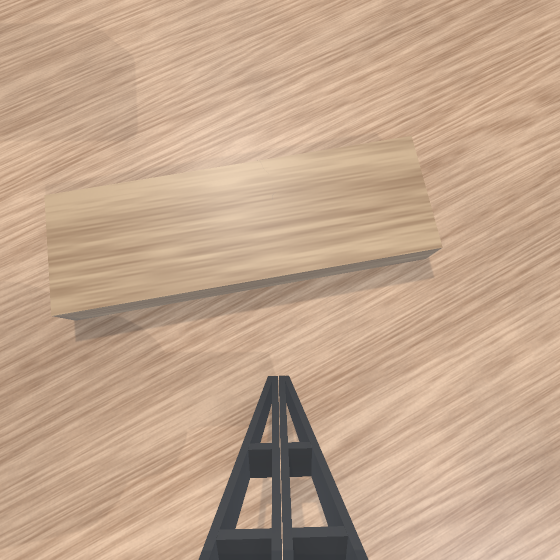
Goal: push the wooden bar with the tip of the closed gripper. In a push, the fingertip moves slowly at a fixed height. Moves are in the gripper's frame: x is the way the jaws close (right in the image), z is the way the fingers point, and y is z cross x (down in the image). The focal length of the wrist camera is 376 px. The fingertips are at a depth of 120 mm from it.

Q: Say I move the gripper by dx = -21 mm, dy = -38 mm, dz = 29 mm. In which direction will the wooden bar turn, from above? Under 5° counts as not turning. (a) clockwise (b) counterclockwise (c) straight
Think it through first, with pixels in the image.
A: The push goes from (278, 385) to (215, 244).
In the image, it goes mostly up.
The center of mass is at (243, 228).
The push's line passes left of the center of mass.
Pushing up, left of the center of mass, turns it clockwise.
Answer: a
